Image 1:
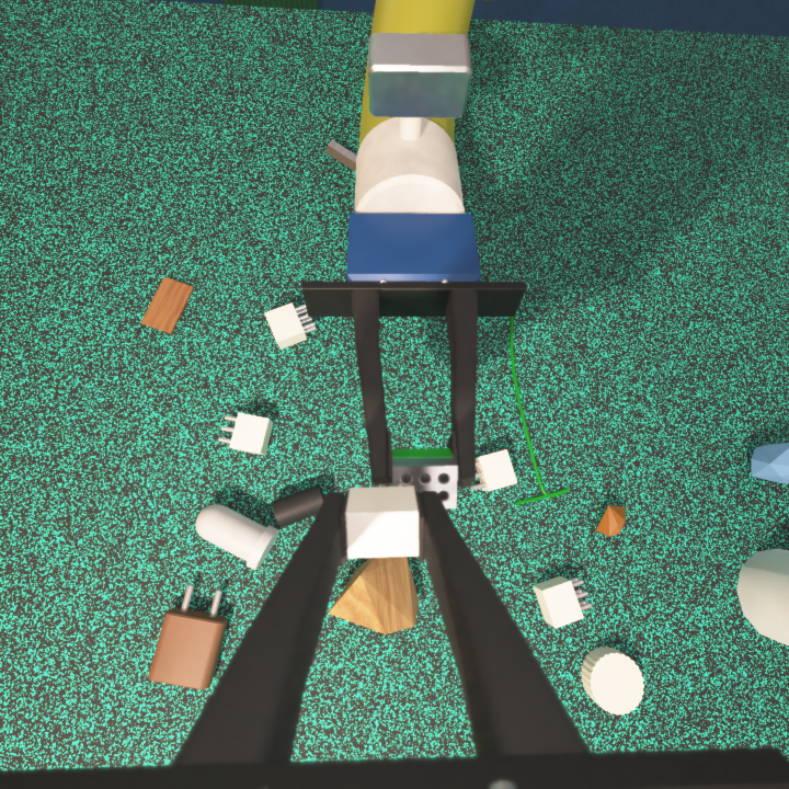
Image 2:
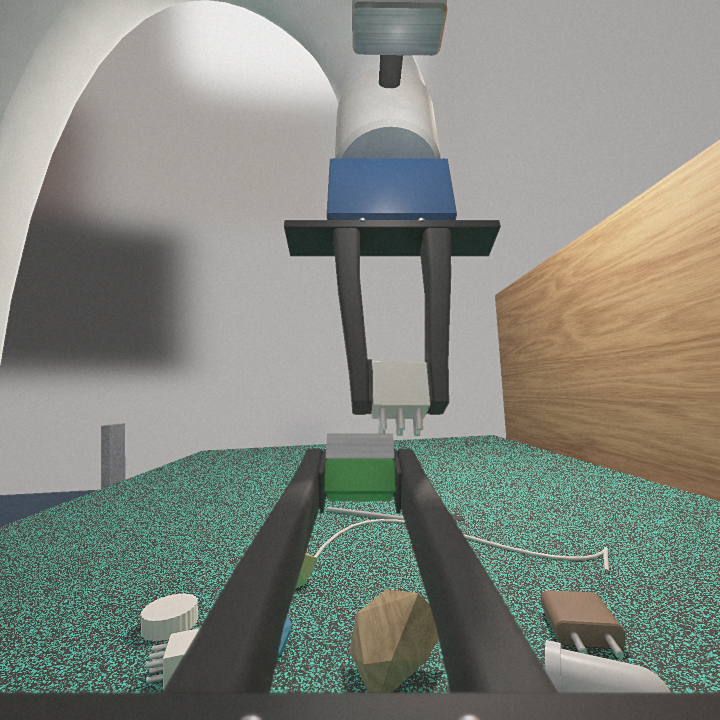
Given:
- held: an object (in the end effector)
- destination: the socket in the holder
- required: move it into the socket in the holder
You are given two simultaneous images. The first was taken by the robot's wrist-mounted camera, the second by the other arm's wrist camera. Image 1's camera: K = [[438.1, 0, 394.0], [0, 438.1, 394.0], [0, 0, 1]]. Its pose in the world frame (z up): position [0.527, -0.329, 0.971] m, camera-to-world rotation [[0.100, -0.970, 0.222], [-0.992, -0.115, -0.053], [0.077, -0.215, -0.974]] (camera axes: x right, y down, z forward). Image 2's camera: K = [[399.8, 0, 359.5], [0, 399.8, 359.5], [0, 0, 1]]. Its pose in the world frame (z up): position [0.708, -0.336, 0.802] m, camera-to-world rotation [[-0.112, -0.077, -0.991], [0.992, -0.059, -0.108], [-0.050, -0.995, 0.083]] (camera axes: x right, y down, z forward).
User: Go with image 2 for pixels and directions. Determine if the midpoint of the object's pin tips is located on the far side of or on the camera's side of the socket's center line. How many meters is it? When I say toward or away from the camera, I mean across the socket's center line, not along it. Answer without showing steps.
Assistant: 0.0027 m to the far side

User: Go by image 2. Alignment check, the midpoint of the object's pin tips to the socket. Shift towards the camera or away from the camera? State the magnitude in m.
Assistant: 0.0027 m towards

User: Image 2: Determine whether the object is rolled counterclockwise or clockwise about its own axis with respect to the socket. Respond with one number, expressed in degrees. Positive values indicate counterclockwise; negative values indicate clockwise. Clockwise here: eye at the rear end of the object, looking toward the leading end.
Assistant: 1

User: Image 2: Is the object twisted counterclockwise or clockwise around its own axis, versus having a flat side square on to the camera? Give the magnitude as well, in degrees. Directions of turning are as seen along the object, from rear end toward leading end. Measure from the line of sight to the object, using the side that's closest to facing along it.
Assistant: 7° counterclockwise

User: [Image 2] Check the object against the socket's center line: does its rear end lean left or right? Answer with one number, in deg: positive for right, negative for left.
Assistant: 0

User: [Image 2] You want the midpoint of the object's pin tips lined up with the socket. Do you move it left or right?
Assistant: left

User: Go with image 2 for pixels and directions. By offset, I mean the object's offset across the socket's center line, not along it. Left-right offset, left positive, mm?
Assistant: -18.1 mm
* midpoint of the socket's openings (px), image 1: [424, 487]
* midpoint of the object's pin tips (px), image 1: [382, 496]
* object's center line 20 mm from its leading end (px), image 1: [382, 519]
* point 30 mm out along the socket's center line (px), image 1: [433, 522]
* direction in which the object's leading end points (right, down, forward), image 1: [-0.03, -0.20, 0.98]
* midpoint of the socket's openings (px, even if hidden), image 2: [360, 440]
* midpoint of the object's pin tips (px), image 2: [400, 432]
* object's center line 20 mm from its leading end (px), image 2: [398, 391]
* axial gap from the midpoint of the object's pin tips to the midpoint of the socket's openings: 0.0045 m
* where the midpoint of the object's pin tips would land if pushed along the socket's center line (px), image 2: [401, 442]
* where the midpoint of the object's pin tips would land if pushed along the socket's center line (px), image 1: [382, 492]
